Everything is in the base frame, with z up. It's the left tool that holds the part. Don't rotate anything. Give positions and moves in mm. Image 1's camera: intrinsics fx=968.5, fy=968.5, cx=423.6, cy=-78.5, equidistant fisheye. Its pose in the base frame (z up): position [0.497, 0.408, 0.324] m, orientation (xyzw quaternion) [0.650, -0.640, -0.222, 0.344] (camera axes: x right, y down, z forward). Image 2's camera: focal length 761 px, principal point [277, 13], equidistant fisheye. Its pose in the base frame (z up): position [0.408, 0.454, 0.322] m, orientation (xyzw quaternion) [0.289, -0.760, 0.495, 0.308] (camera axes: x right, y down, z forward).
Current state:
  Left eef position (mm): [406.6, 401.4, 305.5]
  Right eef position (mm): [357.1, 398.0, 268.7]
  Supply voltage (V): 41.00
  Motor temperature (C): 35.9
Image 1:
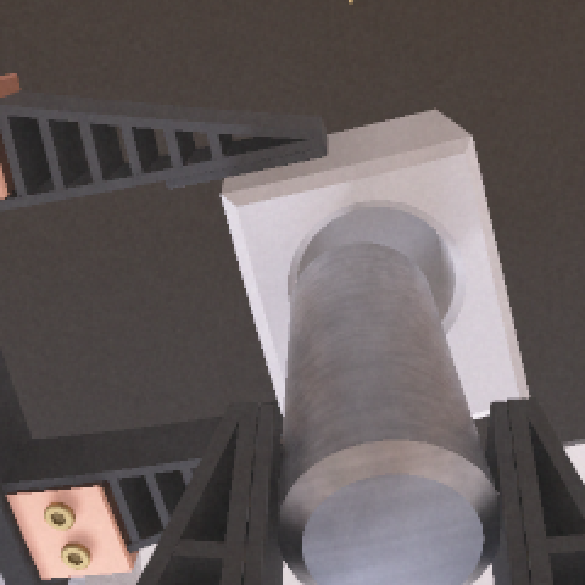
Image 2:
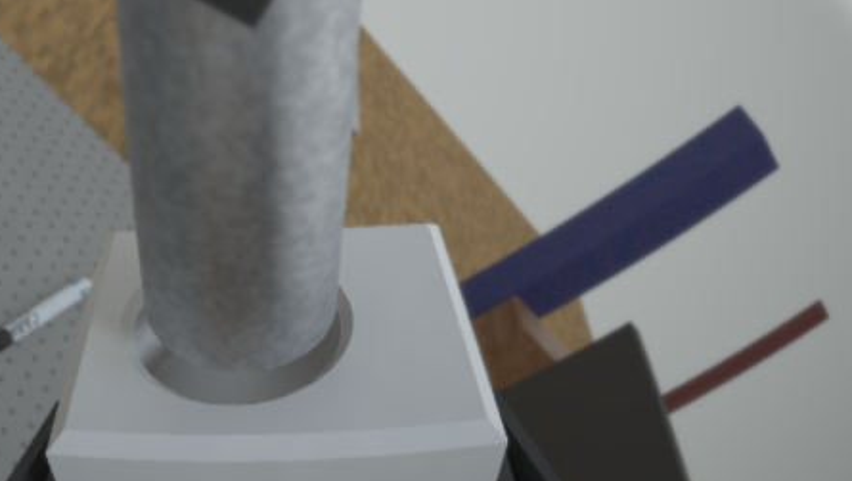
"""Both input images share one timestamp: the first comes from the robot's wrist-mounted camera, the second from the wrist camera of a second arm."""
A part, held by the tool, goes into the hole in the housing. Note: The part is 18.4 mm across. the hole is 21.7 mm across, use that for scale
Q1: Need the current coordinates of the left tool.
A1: [406.6, 401.4, 305.5]

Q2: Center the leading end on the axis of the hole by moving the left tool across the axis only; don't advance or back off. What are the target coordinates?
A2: [407.3, 398.8, 304.7]
